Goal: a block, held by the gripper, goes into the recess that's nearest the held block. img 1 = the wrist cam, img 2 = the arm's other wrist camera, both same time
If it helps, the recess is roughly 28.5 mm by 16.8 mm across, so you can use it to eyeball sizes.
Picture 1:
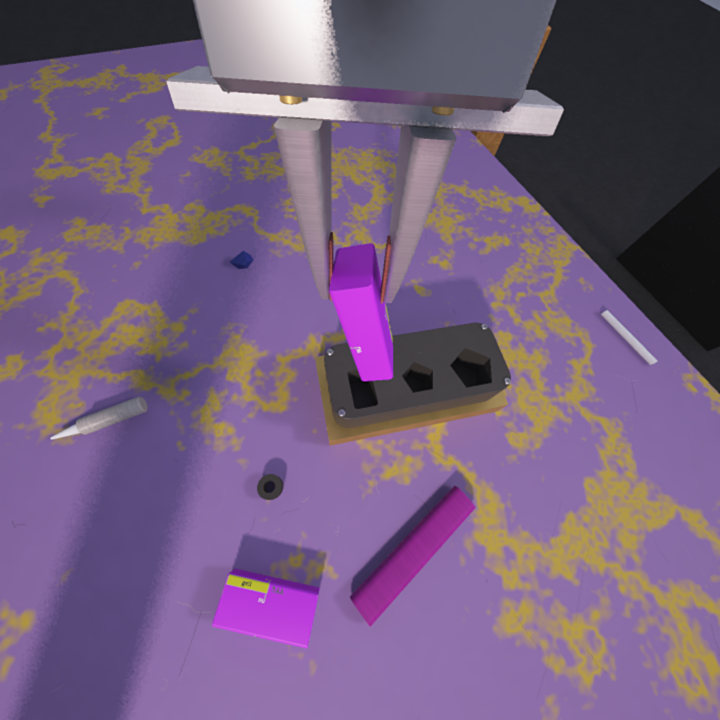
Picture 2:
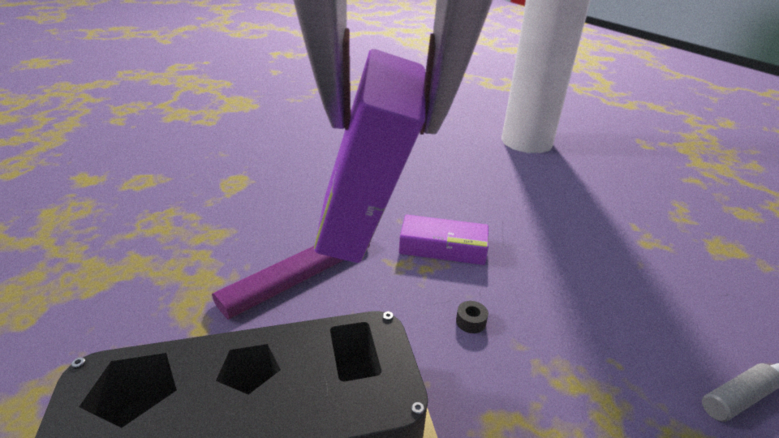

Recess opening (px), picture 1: (362, 388)
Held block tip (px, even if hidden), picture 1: (377, 358)
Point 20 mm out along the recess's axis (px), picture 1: (364, 377)
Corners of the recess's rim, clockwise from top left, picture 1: (346, 371), (369, 367), (378, 405), (354, 409)
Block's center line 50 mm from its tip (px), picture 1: (357, 283)
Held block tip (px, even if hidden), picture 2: (342, 227)
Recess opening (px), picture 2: (354, 349)
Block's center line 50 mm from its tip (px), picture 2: (386, 109)
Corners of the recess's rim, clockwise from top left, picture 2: (329, 327), (368, 321), (382, 374), (339, 382)
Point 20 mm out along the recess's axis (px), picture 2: (354, 314)
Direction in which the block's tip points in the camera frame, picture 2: [-0.30, 0.64, 0.70]
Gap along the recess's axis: 5.8 cm
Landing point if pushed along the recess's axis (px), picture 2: (345, 342)
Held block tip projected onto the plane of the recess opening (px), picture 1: (368, 393)
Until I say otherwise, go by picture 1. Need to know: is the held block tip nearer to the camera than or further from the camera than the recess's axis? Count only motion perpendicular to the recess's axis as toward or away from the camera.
Nearer
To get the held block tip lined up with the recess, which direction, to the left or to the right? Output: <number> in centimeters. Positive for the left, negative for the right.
0.5
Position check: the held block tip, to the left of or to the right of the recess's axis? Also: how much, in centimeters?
Right, 0.5 cm
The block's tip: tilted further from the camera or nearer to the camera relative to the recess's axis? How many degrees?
Nearer, 10 degrees
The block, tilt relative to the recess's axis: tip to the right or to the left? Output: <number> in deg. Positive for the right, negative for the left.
18
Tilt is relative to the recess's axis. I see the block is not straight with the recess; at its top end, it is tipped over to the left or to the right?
It is tipped to the left.
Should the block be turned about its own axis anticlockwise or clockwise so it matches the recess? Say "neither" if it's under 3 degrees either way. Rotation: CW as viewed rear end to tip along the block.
Anticlockwise
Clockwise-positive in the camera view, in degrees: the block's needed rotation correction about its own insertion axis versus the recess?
-14°
